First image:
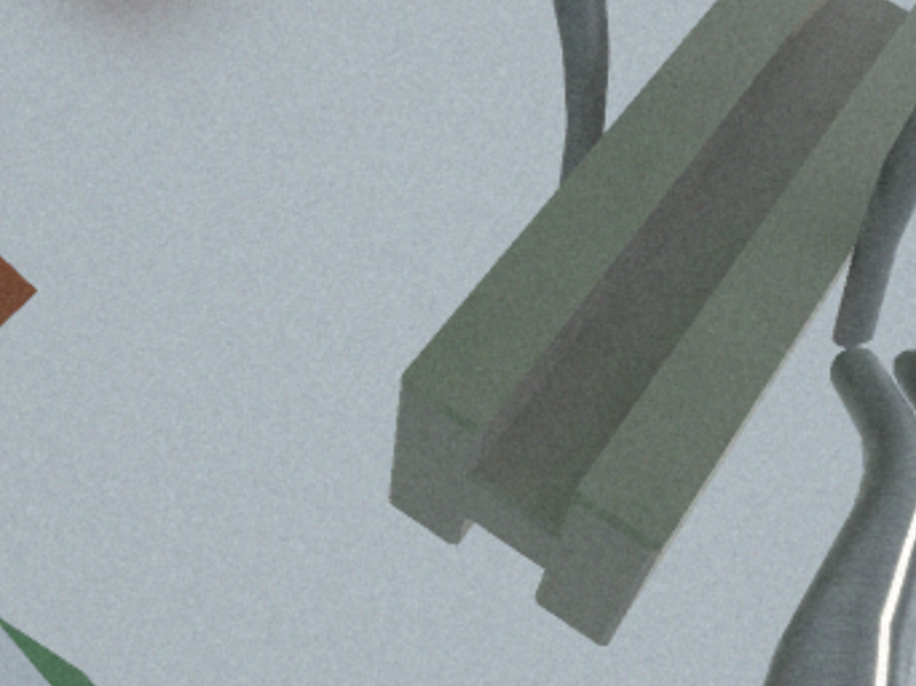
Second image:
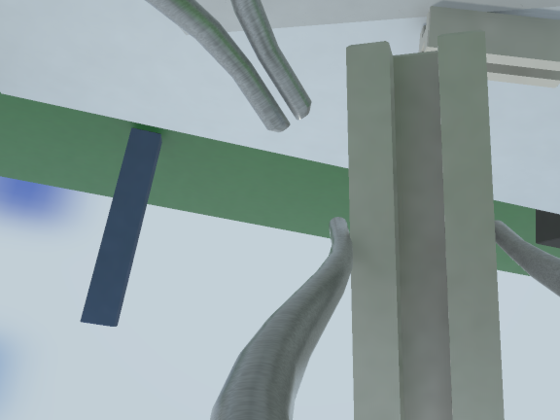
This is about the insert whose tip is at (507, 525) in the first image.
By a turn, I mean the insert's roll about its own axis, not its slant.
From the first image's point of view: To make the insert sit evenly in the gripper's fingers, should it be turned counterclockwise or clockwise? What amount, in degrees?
16.7° counterclockwise
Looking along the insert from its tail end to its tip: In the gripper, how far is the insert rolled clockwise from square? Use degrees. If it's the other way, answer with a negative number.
-16.7
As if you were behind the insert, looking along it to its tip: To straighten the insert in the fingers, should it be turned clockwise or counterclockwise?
Clockwise
